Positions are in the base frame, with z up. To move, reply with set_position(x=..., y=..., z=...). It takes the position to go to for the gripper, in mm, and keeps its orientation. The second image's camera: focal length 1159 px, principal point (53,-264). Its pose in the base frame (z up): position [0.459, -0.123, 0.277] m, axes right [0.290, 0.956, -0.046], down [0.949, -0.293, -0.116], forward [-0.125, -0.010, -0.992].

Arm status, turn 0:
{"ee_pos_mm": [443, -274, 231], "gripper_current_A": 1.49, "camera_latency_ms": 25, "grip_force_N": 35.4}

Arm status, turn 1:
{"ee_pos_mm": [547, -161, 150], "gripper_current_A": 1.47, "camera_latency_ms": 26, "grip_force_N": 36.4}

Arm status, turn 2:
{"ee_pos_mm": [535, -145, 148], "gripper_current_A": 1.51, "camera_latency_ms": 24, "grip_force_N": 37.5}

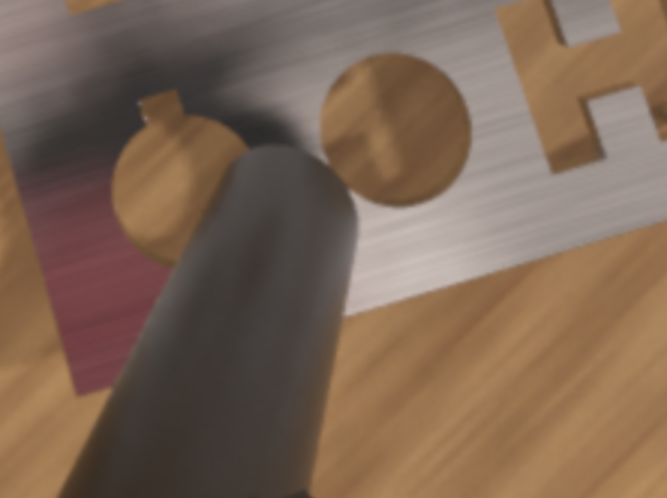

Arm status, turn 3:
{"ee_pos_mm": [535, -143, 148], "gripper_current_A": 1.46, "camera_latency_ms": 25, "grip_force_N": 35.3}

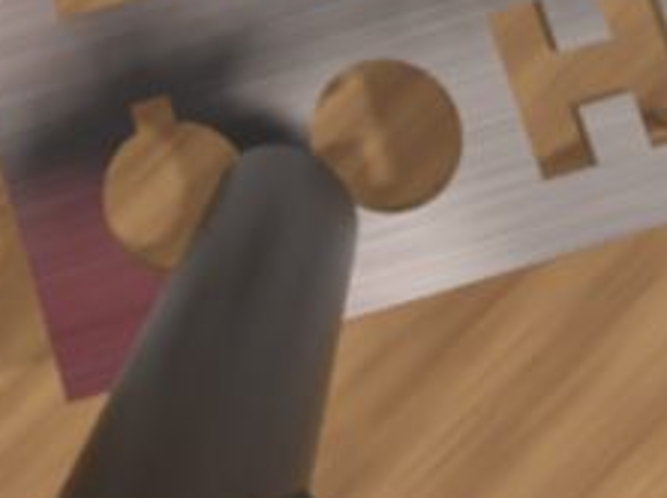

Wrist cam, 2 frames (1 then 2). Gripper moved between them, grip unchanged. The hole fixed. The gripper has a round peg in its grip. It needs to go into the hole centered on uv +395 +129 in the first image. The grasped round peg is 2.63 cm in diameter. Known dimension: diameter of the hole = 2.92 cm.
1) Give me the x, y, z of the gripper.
[535, -143, 148]
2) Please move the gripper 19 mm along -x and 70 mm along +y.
set_position(x=516, y=-73, z=148)
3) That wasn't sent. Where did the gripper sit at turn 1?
[547, -161, 150]
